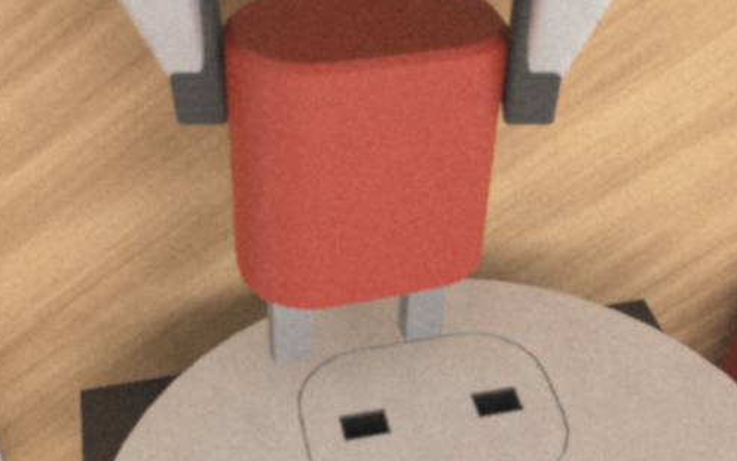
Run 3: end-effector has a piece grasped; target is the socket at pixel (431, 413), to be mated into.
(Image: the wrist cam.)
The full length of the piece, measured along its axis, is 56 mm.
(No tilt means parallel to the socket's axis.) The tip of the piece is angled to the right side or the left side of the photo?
It is angled to the left side.
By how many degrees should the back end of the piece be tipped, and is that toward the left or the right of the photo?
2°, toward the left.
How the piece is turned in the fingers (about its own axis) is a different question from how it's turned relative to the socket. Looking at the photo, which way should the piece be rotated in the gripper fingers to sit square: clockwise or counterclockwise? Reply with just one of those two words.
clockwise
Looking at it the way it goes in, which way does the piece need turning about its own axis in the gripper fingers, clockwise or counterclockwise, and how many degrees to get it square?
18° clockwise
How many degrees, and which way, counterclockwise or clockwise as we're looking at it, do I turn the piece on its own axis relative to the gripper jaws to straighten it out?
18 degrees clockwise
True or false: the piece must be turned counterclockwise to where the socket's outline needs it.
False
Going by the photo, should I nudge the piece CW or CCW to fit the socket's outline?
Nudge it 6° CW.
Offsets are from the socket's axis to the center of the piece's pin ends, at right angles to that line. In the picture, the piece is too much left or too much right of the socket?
Too much left
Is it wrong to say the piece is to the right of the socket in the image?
Yes
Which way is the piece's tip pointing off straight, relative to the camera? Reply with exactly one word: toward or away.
toward
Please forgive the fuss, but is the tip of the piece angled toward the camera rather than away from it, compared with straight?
Yes
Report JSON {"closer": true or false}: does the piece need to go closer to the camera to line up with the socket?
{"closer": true}
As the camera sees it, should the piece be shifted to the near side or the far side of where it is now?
the near side
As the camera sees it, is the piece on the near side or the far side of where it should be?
the far side
